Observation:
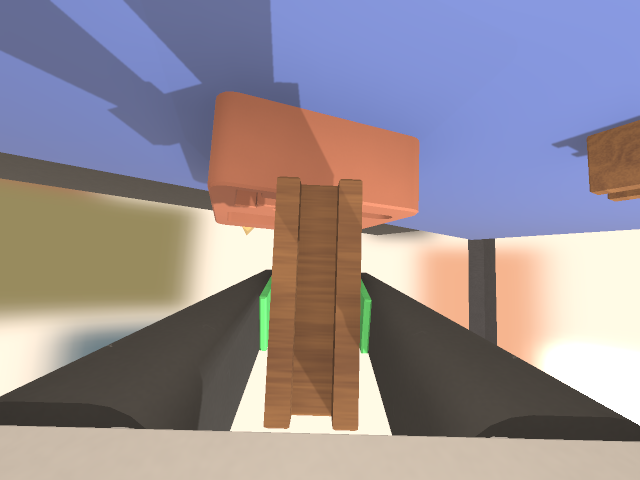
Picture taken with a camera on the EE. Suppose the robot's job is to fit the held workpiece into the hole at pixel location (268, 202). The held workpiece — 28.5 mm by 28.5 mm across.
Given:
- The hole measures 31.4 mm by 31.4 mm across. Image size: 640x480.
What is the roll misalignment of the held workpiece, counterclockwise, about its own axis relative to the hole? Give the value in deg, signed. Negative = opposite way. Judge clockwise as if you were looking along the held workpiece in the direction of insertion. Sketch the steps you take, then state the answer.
Across its tip, its midline runs from (284, 188) to (354, 191)
Matched to the hole, that would run from (285, 185) to (351, 194)
So it's rolled about 19° counterclockwise
=> 19

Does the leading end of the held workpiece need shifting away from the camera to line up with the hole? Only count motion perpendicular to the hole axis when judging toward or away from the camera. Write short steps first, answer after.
Tip at (319, 189), hole at (268, 202)
Gap along the axis ≈ 1.3 mm
Pushed straight in, it lands at (319, 186)
Its miss has a component of 20.0 px toward the camera
Scale that way ≈ 0.6 px/mm
Offset = 20.0 / 0.6 = 33.3 mm
=> yes
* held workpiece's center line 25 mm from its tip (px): (317, 254)
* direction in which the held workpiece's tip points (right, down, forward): [0.04, -0.99, 0.11]
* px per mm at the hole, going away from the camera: 0.5
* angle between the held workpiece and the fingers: 73°
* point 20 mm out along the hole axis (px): (266, 242)
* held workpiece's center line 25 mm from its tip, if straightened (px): (316, 254)
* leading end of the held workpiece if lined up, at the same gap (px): (268, 205)
